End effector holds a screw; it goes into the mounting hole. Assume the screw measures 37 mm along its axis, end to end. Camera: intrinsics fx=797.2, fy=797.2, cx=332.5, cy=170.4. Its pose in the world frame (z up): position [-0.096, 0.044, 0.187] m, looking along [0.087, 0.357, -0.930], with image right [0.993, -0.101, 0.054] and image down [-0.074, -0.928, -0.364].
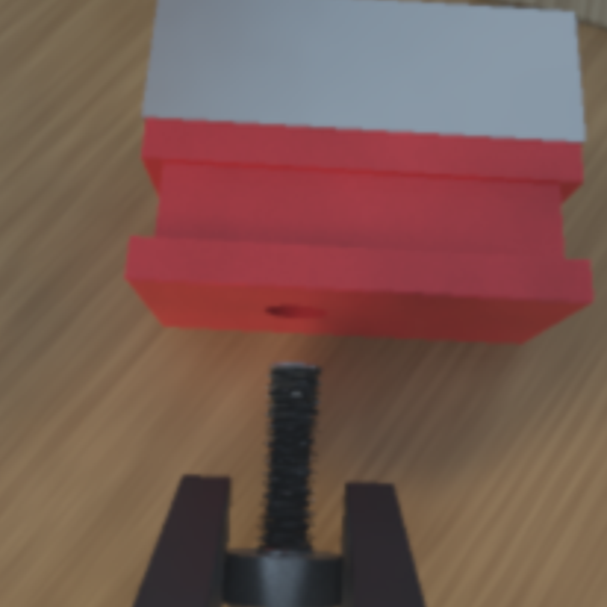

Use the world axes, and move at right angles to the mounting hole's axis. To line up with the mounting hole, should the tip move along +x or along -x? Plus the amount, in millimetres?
0.3 mm -x
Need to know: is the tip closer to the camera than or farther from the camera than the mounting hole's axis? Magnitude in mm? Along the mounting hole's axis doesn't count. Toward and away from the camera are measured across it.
Unclear from this view: probably between 8.0 mm closer and 4.0 mm farther. A closer look or another angle would help.
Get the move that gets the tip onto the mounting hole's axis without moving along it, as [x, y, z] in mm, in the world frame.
[-0.3, 0.0, 0.3]
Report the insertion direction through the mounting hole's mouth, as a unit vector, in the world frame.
[0.14, 0.99, 0.00]
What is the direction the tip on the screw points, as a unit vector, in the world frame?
[0.14, 0.99, 0.01]
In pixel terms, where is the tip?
[295, 366]
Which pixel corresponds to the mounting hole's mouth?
[296, 312]
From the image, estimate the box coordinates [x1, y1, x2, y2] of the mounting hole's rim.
[264, 305, 328, 318]
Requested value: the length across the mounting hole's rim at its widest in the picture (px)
64
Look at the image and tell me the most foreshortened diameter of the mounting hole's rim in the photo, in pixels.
13
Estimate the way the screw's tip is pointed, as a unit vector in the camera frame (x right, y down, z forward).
[0.04, -0.93, 0.36]
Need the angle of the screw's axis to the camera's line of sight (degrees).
83
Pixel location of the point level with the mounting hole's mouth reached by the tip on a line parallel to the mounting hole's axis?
[298, 312]
